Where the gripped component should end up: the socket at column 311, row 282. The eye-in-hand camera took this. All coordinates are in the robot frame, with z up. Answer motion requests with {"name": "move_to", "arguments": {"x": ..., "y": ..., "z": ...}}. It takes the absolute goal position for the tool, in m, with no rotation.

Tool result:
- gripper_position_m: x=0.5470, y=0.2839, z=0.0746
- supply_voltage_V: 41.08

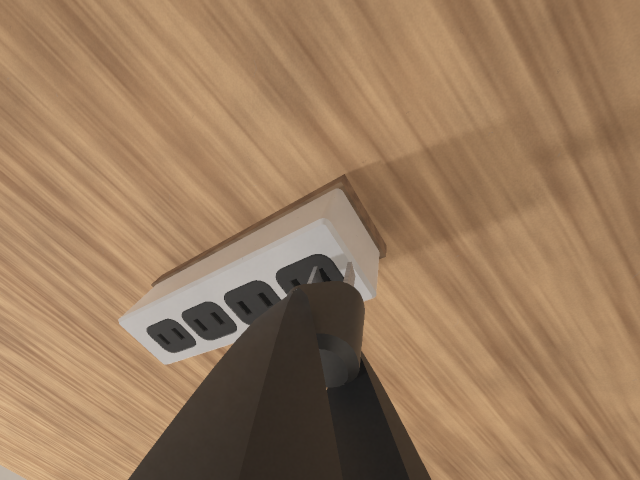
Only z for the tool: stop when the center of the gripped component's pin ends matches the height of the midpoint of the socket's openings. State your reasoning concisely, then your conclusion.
Now at x=0.5470, y=0.2839, z=0.0746
Move by x=0.0000, y=0.0000, z=-0.0032
x: 0.5470 + 0.0000 = 0.5470
y: 0.2839 + 0.0000 = 0.2839
z: 0.0746 - 0.0032 = 0.0714
Answer: {"name": "move_to", "arguments": {"x": 0.5470, "y": 0.2839, "z": 0.0714}}
